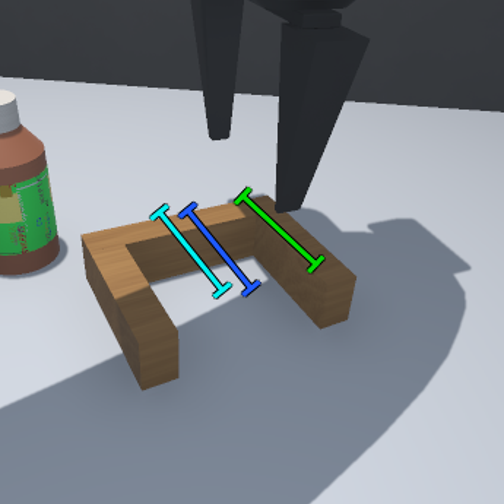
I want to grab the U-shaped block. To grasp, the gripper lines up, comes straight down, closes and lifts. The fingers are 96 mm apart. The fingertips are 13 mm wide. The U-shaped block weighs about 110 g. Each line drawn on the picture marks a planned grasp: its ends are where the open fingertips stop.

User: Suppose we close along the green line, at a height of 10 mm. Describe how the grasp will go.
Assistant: A finger hits the U-shaped block on the way in.
